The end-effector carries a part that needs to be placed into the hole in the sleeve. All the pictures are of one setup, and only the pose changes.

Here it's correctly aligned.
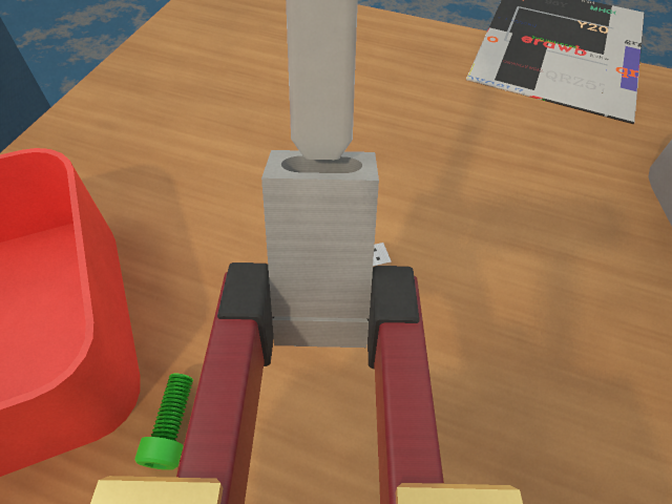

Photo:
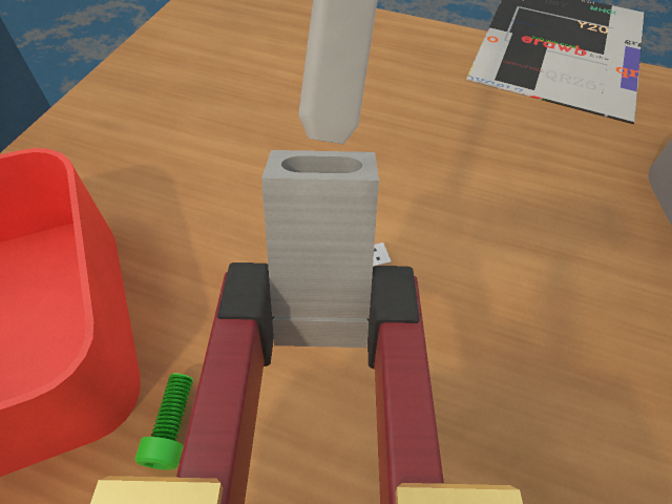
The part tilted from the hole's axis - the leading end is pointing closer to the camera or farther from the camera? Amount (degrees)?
21° closer
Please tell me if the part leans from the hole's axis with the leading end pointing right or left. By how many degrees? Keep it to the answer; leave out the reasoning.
8° left
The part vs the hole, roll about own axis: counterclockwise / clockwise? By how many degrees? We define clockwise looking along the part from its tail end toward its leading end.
29° counterclockwise
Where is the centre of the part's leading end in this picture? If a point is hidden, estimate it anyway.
(326, 141)
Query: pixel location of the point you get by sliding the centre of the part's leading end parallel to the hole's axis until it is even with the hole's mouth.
(326, 174)
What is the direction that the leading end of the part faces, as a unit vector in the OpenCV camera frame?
[-0.15, 0.97, 0.20]

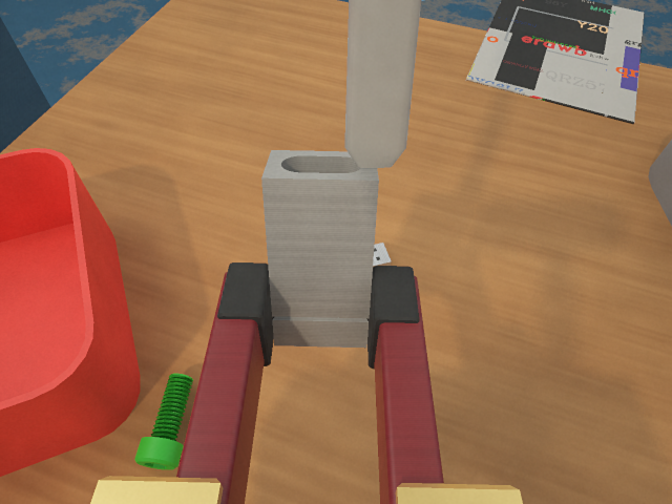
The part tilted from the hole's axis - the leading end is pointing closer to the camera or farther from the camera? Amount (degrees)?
0°
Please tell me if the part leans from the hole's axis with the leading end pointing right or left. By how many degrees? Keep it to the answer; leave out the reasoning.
0°
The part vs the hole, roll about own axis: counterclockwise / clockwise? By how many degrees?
4° counterclockwise
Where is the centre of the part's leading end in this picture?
(374, 165)
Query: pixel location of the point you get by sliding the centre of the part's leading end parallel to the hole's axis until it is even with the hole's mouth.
(374, 167)
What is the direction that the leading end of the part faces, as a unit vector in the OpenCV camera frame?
[-0.02, 0.84, 0.55]

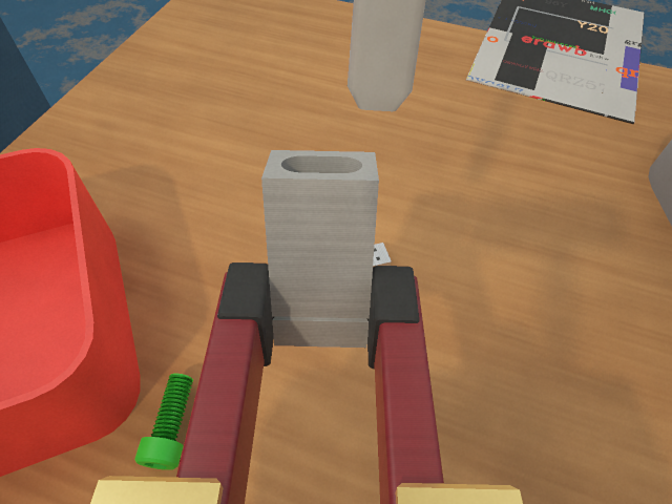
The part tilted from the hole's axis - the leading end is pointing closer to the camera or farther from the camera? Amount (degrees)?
0°
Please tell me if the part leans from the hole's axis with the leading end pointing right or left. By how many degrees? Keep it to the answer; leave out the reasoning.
3° left
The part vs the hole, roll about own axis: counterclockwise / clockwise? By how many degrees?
2° counterclockwise
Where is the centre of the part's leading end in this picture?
(377, 108)
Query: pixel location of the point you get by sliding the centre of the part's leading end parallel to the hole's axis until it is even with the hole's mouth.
(373, 164)
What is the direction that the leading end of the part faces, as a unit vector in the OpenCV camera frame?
[-0.06, 0.83, 0.55]

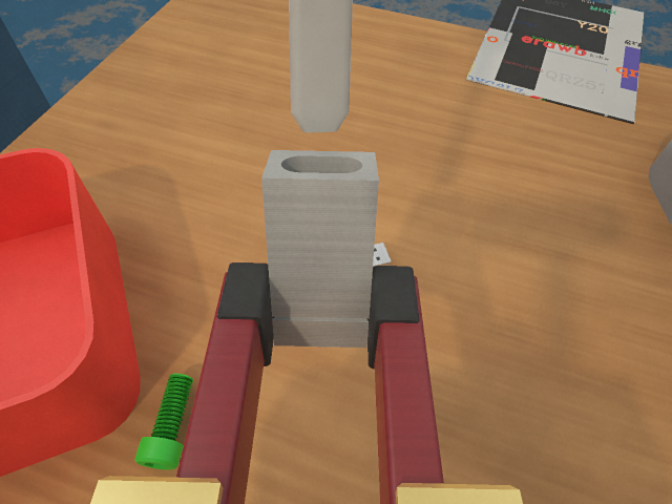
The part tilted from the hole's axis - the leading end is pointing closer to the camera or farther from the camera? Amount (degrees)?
9° closer
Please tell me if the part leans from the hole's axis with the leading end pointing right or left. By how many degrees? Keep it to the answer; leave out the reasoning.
1° left
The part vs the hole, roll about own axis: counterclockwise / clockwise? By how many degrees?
16° counterclockwise
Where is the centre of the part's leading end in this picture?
(320, 131)
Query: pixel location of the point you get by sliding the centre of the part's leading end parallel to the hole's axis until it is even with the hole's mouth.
(320, 153)
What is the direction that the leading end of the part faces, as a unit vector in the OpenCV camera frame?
[-0.02, 0.91, 0.41]

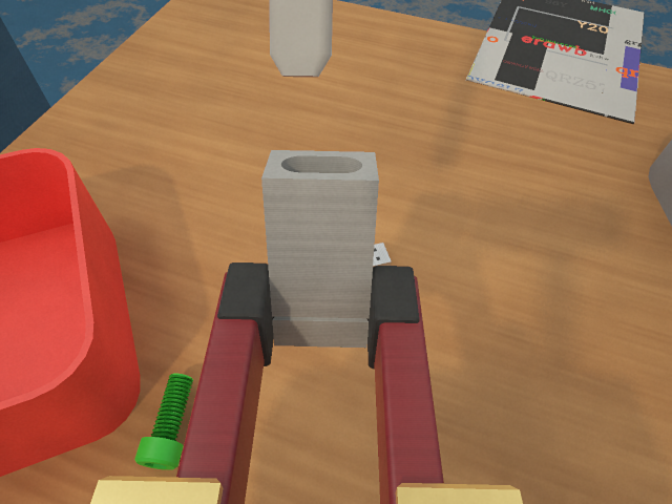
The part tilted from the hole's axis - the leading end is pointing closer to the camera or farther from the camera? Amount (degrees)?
18° closer
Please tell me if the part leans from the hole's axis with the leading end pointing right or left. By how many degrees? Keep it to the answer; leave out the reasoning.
2° left
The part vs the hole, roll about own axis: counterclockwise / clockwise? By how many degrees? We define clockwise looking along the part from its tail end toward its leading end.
11° clockwise
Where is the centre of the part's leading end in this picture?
(300, 76)
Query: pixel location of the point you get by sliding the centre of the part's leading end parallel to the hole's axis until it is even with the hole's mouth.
(302, 153)
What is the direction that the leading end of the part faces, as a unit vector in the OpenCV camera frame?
[-0.03, 0.97, 0.26]

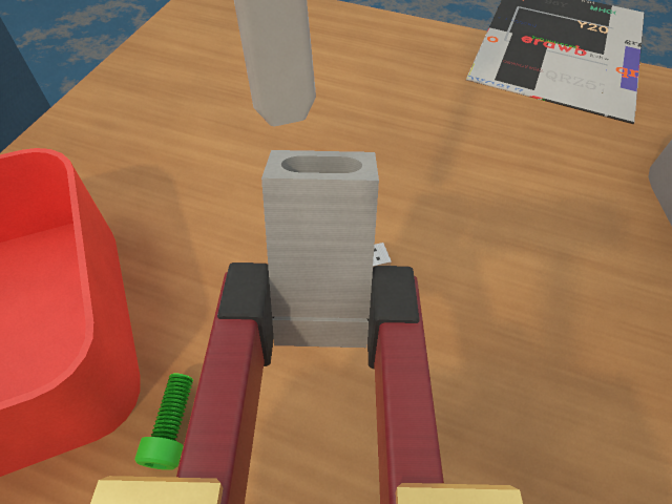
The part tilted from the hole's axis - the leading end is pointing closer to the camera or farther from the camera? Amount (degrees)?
5° farther
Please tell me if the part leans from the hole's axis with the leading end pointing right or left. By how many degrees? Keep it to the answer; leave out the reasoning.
5° right
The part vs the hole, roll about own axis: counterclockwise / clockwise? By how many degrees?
21° counterclockwise
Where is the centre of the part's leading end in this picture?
(287, 121)
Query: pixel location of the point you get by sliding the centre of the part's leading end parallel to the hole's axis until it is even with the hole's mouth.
(289, 163)
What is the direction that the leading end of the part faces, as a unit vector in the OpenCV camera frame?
[0.07, 0.78, 0.62]
